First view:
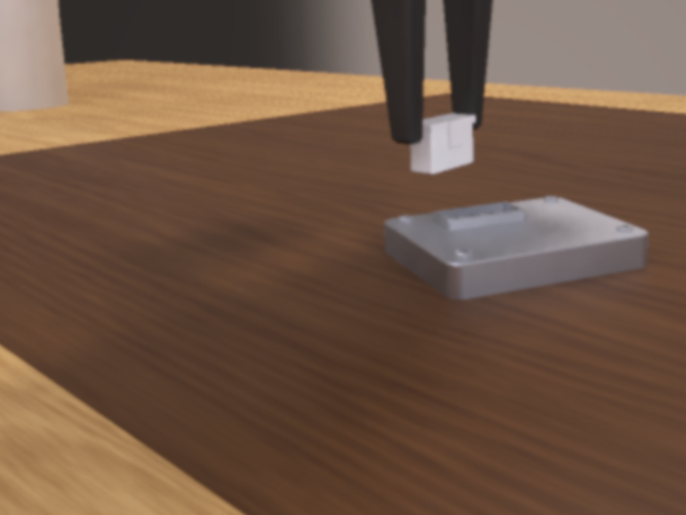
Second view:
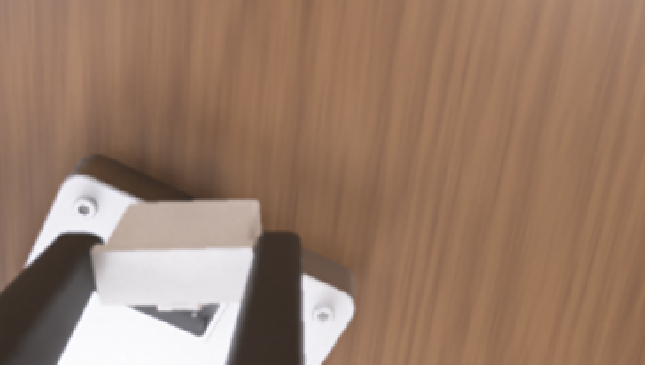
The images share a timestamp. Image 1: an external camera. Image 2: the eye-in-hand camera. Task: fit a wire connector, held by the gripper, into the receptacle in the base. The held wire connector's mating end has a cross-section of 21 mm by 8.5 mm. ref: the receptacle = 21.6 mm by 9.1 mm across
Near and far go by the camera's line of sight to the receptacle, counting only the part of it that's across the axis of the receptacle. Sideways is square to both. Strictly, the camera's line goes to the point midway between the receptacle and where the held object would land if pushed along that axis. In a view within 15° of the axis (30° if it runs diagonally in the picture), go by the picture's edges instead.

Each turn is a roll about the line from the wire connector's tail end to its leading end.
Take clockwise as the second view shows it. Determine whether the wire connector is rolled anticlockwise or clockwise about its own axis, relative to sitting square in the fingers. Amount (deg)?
2 degrees anticlockwise
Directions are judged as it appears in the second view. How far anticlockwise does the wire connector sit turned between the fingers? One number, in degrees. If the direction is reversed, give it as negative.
2
